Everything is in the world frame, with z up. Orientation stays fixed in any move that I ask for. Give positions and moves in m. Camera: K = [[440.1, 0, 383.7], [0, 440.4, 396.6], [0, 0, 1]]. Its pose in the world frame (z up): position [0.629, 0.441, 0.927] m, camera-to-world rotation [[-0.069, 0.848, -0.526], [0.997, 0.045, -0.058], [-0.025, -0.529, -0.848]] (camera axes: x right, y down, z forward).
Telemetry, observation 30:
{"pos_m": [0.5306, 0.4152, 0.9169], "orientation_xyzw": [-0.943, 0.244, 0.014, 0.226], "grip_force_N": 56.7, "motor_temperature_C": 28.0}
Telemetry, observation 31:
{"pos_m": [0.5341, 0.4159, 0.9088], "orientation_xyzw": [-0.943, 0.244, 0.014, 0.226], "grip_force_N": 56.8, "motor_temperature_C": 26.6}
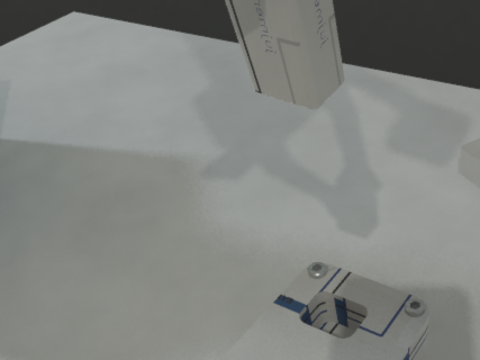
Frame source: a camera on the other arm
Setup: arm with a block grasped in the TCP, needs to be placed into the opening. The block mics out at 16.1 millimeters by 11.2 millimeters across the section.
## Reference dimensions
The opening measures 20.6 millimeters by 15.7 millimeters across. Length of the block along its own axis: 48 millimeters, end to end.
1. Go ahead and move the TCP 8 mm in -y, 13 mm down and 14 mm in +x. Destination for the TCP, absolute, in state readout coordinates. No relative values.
[0.5481, 0.4079, 0.8958]

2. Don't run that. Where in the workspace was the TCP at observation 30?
[0.5306, 0.4152, 0.9169]
